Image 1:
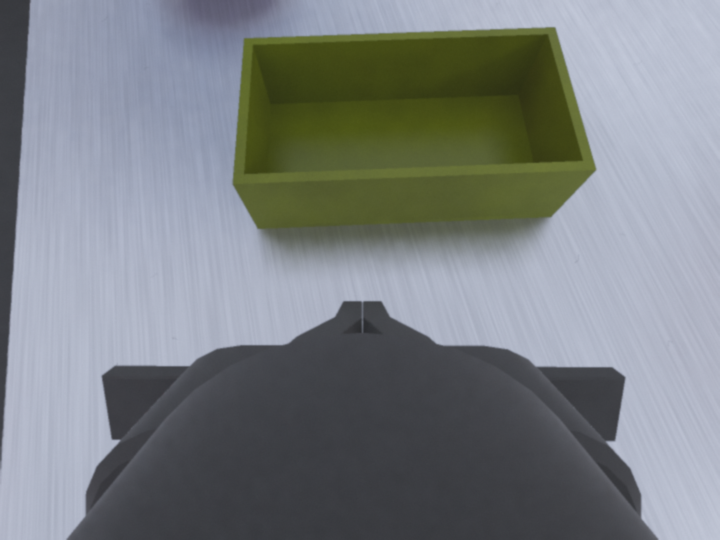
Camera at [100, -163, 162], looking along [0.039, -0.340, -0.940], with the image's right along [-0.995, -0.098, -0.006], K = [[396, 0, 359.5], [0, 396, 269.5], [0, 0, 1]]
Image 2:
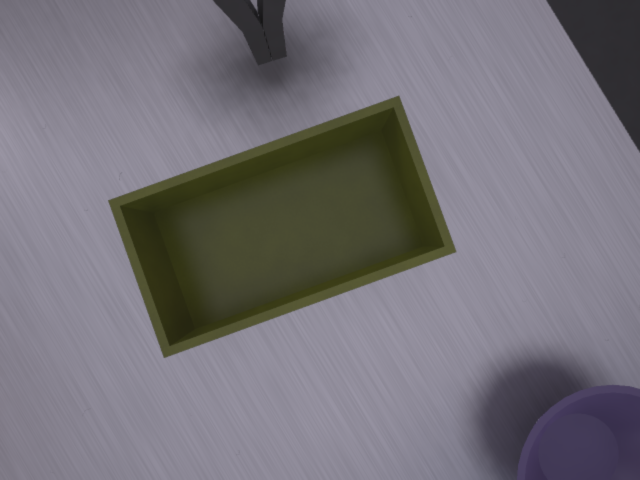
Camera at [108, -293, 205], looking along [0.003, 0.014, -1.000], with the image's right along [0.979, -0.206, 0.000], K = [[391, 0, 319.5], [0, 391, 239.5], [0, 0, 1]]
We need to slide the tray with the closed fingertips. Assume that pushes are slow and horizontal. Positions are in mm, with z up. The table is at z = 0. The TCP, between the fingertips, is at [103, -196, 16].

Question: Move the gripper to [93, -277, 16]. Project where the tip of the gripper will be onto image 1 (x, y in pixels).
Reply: [402, 143]

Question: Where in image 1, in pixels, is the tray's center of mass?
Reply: [401, 138]

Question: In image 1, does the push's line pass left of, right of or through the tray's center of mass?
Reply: Through it

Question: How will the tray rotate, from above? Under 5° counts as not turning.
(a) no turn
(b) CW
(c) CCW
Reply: a

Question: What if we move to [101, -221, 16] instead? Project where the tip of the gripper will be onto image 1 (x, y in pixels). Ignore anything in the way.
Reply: [373, 260]

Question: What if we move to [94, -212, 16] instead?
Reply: [388, 282]

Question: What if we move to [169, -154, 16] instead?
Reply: [161, 422]
